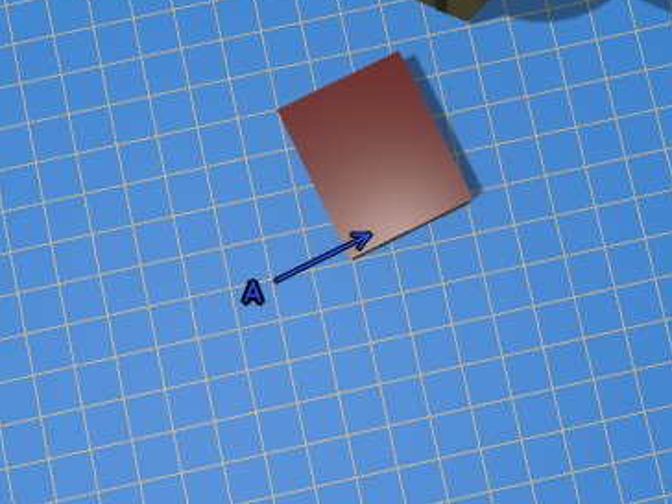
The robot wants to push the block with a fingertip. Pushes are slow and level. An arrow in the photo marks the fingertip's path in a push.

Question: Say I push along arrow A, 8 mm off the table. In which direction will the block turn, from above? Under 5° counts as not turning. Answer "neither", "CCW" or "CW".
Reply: CCW
